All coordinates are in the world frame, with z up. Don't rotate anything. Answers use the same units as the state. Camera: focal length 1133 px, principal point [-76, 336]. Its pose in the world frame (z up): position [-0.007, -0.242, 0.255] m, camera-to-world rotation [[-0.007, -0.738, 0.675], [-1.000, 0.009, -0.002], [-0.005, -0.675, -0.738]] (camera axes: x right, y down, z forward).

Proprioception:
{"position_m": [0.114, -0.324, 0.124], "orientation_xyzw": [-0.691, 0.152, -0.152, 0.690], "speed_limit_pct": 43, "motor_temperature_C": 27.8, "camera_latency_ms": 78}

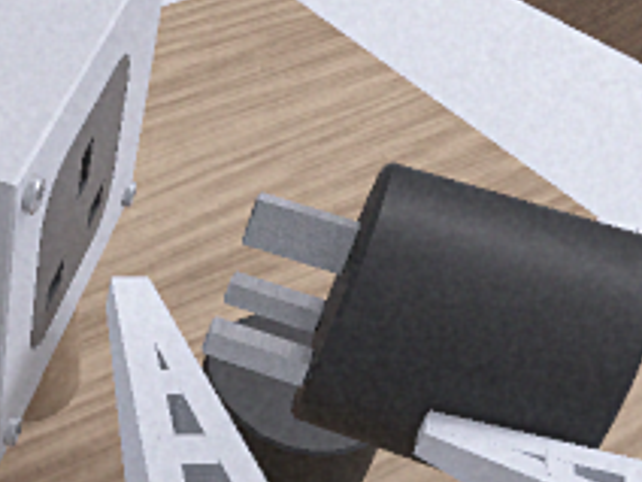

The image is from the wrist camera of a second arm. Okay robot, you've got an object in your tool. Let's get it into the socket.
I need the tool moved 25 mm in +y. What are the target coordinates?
[0.114, -0.299, 0.124]
